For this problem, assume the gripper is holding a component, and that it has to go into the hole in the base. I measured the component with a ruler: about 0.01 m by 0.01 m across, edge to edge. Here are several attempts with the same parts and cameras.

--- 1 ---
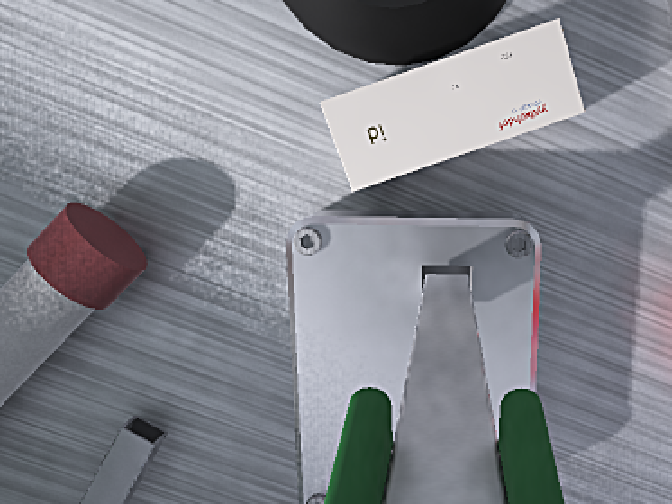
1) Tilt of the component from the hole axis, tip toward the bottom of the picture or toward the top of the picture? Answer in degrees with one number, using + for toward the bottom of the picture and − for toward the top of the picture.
0
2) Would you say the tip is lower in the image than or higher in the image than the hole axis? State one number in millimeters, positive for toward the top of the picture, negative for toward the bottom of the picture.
-0.4
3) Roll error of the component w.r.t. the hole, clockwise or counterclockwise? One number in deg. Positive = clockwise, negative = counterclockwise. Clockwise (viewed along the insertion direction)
0
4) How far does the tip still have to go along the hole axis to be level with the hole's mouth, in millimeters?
Unclear when looking along the axis: roughly 0 to 13 mm. A side view would help.

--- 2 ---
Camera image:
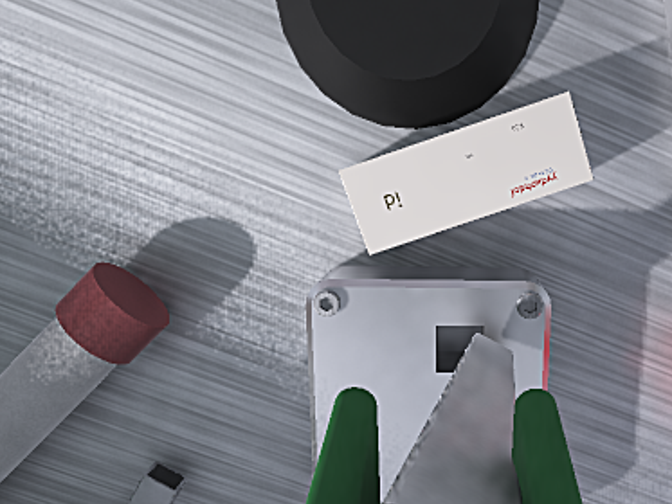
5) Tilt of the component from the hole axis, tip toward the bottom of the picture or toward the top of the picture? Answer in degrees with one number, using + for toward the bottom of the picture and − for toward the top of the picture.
9
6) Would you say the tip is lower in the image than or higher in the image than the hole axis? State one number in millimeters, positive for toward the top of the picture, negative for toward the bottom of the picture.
-0.5
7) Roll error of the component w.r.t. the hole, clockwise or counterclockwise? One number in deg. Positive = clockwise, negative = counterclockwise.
27
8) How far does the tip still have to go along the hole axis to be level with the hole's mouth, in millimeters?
Unclear when looking along the axis: roughly 0 to 18 mm. A side view would help.

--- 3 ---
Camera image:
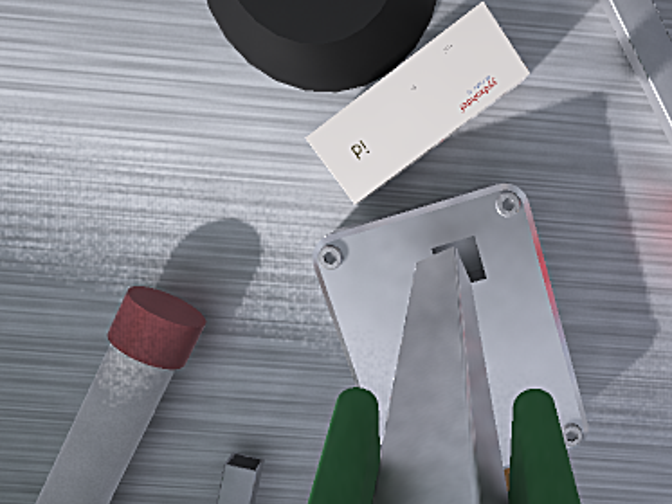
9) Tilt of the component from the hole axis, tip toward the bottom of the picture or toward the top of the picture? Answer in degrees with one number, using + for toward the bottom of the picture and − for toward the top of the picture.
-3
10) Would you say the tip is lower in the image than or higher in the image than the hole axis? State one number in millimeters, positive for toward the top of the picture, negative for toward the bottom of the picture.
1.2
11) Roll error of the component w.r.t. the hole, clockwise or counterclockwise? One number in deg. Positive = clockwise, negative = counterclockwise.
-7
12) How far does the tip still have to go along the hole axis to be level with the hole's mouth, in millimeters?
Unclear when looking along the axis: roughly 17 to 38 mm. A side view would help.

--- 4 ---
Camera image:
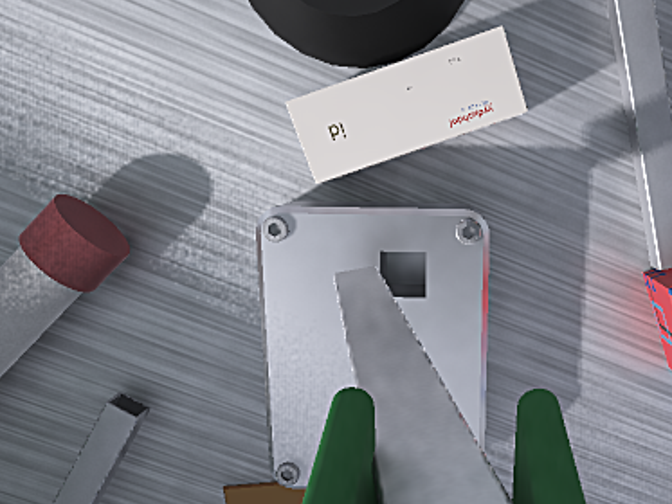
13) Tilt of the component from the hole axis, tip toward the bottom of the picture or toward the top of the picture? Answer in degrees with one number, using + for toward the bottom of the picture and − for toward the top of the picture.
0
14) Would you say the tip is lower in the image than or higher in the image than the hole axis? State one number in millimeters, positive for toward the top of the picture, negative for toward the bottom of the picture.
0.0
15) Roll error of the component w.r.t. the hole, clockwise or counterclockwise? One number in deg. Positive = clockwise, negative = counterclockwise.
-10
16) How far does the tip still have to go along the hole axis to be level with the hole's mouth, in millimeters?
Unclear when looking along the axis: roughly 13 to 33 mm. A side view would help.

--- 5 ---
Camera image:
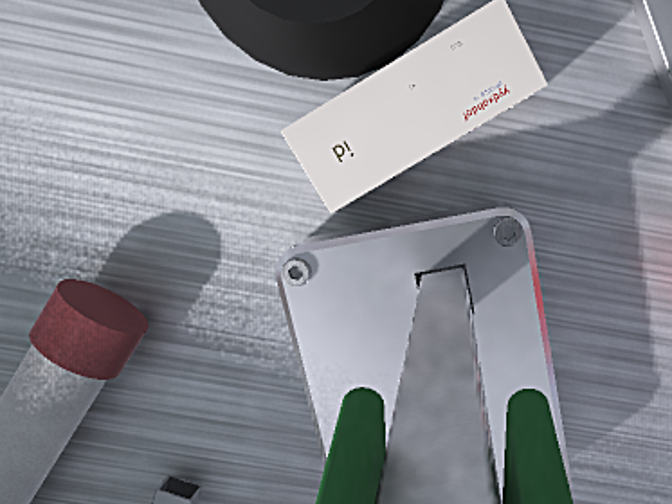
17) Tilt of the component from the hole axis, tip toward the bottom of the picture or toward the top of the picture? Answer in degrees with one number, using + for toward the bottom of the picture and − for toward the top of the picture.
0
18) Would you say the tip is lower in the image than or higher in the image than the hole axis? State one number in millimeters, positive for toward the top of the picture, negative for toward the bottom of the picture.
0.3
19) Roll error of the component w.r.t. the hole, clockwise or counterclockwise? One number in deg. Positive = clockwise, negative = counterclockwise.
0
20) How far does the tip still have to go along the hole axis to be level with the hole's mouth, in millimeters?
Unclear when looking along the axis: roughly 0 to 9 mm. A side view would help.

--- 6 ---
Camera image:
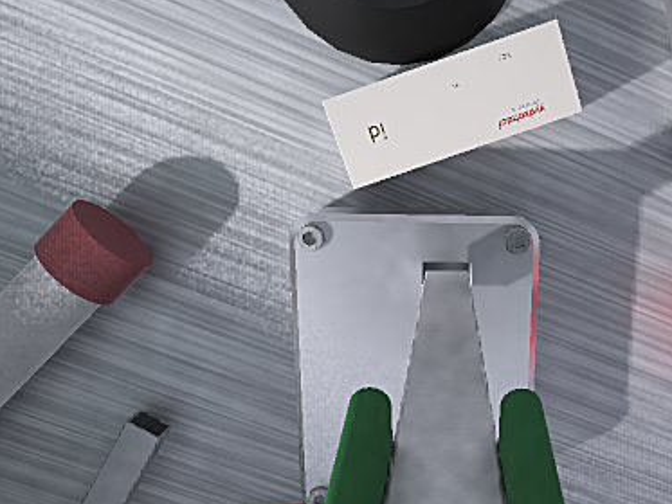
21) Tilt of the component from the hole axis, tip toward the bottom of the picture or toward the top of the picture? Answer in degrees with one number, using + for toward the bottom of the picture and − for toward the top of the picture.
0
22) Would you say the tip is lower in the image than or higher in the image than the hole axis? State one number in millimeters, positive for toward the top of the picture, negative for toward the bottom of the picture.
0.0
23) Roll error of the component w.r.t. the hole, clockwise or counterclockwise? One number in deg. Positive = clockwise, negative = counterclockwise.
0
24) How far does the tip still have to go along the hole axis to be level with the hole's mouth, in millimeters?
Unclear when looking along the axis: roughly 0 to 17 mm. A side view would help.

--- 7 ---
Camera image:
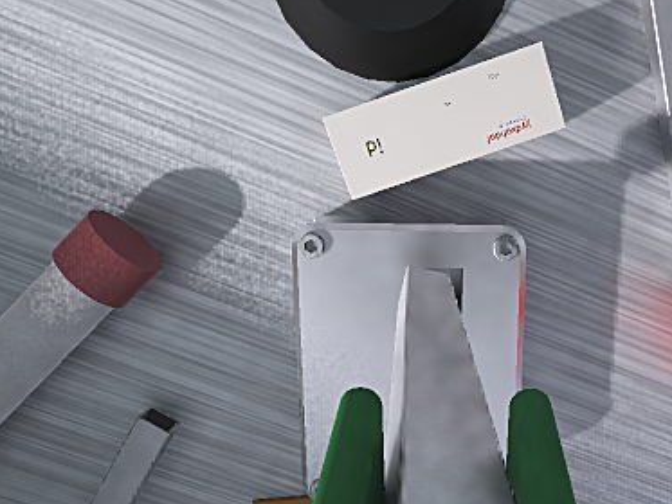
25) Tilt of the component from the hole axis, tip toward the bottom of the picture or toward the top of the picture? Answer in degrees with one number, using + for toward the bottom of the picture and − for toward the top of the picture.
0
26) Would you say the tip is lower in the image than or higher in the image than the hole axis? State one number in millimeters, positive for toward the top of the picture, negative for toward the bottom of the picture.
3.7
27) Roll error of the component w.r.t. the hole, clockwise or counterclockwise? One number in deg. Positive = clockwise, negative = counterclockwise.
13
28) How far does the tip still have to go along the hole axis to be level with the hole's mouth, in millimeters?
Unclear when looking along the axis: roughly 9 to 29 mm. A side view would help.

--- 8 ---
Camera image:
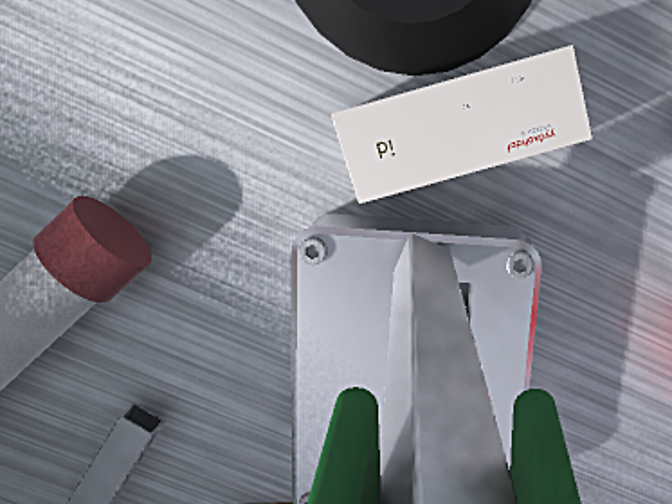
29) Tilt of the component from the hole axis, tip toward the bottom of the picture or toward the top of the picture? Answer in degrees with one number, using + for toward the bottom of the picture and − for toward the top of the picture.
-1
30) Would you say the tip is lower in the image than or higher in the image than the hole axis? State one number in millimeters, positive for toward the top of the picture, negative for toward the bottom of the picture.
12.0
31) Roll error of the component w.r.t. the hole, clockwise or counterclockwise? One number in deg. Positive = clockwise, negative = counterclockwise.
20
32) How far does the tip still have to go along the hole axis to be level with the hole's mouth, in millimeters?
Unclear when looking along the axis: roughly 0 to 16 mm. A side view would help.
